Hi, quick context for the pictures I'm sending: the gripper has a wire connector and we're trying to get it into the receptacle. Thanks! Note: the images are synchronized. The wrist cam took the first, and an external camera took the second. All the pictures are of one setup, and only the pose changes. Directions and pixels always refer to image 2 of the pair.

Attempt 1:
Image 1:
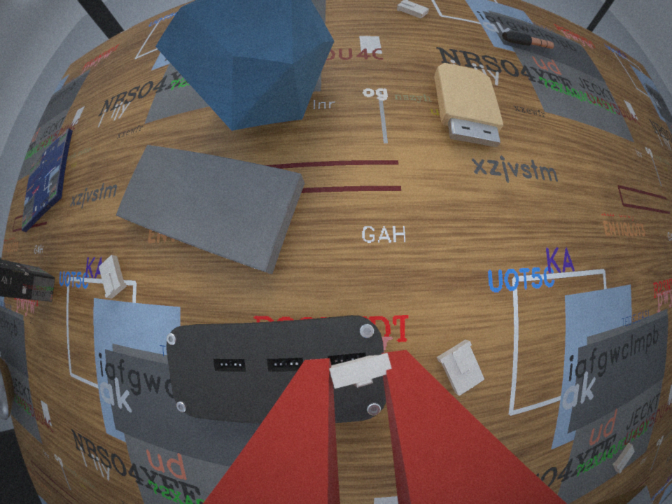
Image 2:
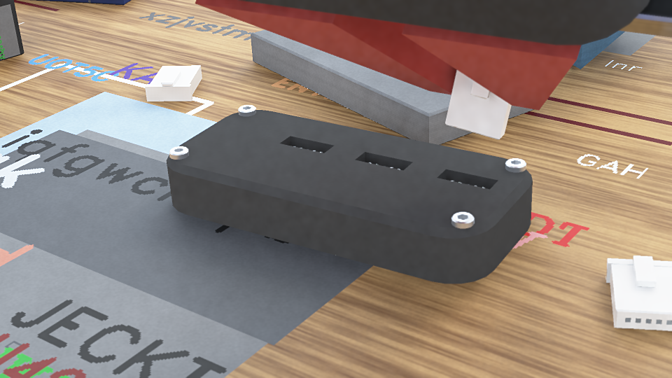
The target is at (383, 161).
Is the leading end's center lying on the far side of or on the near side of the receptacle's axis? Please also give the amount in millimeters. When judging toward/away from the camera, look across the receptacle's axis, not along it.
10 mm to the near side
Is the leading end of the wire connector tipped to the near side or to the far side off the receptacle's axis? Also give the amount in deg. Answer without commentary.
6° to the near side
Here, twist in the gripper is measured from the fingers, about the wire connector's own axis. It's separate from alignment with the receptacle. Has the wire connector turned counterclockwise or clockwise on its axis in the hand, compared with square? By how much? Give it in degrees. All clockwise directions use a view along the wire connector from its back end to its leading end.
9° counterclockwise
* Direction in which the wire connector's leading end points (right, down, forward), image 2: [-0.17, 0.91, 0.38]

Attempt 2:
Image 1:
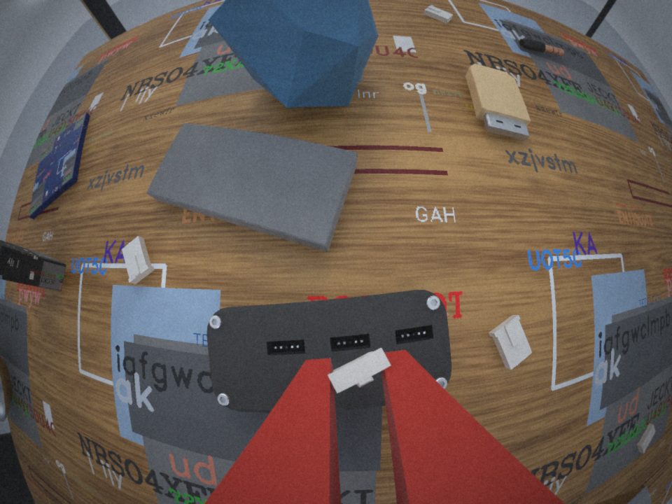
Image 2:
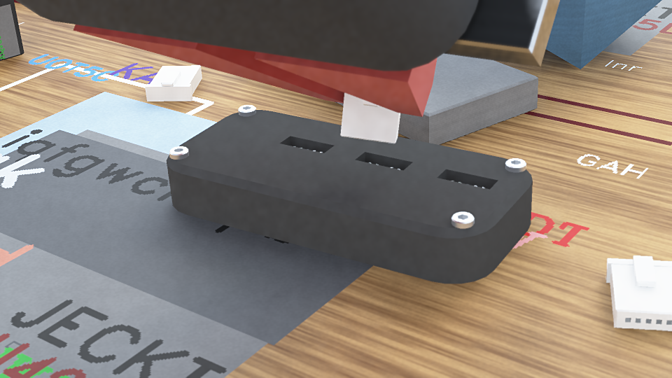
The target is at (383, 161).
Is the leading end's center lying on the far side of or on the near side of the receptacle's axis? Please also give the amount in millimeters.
6 mm to the near side
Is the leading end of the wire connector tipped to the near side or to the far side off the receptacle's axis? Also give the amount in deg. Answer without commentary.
6° to the near side
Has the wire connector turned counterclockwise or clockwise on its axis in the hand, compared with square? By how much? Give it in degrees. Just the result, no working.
22° counterclockwise
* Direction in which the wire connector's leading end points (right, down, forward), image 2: [-0.09, 0.93, 0.36]

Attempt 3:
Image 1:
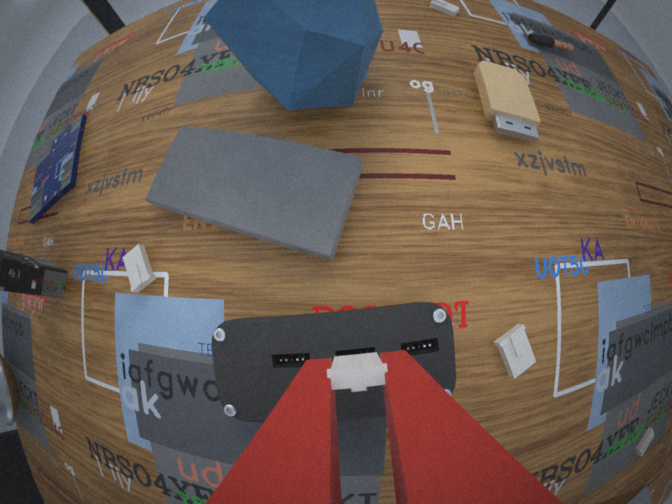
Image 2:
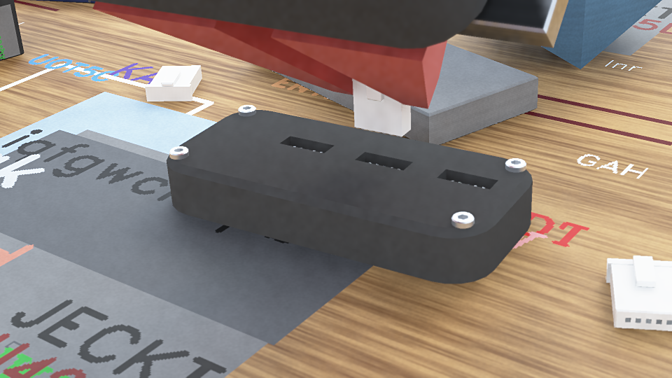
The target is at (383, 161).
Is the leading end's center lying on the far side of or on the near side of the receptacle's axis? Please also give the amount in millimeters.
0 mm
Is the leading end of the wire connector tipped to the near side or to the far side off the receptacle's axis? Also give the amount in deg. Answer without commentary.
0°
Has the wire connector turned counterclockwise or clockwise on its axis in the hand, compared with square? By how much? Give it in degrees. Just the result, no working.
0°
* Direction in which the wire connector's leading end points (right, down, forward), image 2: [0.05, 0.89, 0.46]
